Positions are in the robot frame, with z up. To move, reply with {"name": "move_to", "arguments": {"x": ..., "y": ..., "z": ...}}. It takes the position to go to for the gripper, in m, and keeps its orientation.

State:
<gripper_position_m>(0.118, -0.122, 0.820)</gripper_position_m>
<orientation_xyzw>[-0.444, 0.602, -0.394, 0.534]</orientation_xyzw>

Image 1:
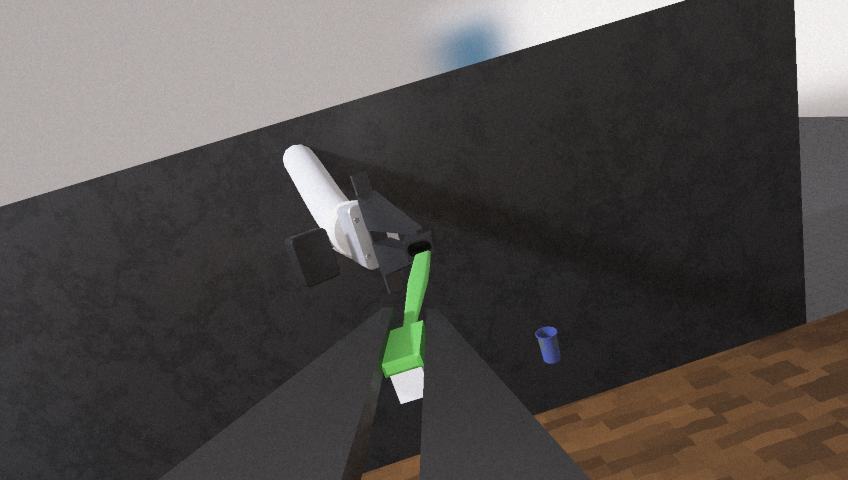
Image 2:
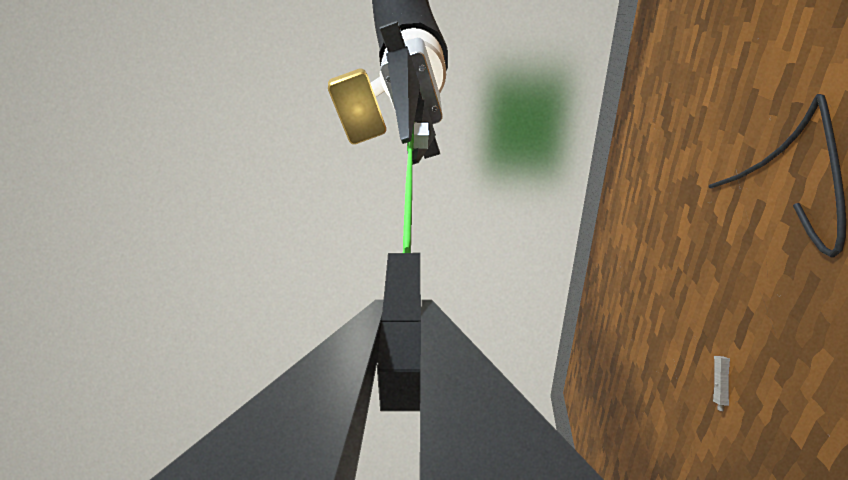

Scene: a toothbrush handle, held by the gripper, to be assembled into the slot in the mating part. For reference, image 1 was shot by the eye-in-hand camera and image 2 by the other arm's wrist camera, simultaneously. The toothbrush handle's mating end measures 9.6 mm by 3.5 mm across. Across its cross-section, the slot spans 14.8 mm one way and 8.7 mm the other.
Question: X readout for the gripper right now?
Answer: 0.118 m
